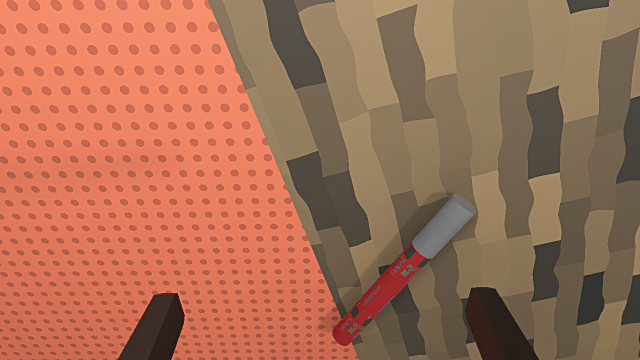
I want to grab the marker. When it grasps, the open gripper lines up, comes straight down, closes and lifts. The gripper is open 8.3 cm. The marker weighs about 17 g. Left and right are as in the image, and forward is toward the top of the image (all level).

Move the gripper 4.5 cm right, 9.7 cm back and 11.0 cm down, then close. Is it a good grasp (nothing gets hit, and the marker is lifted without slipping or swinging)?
Yes
